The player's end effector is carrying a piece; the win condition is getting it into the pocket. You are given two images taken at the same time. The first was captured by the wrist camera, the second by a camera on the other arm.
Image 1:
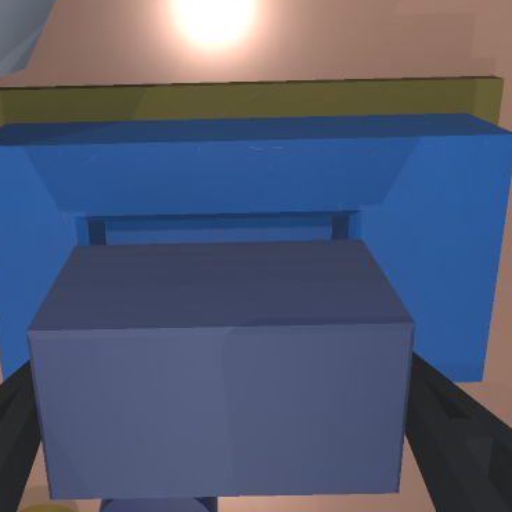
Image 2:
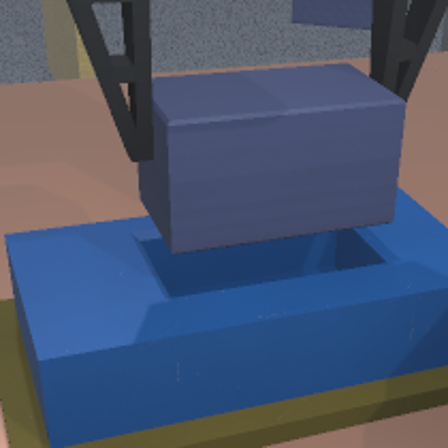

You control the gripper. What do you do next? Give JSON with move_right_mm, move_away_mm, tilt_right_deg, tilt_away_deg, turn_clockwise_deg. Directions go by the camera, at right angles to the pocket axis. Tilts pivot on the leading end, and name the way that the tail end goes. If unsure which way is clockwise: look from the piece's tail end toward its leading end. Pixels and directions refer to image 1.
{"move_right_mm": 0.1, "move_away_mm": 0.3, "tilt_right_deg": 0, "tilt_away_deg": 0, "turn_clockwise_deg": 0}
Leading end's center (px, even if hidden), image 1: (219,310)
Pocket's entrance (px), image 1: (219,289)
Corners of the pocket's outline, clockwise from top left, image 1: (85,225), (351,219), (344,348), (98,353)
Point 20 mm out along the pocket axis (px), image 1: (221,344)
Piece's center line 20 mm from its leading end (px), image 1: (221,375)
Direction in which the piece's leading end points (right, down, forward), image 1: [0.00, -0.30, 0.95]
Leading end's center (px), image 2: (265,212)
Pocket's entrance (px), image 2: (263,245)
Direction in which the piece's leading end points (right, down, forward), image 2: [-0.04, 0.85, 0.53]
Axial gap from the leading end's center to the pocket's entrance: 0.90 cm
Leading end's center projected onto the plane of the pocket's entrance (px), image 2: (264,246)
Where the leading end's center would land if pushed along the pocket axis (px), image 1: (219,288)
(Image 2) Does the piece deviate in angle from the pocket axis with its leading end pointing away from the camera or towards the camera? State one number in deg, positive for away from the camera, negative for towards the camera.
0
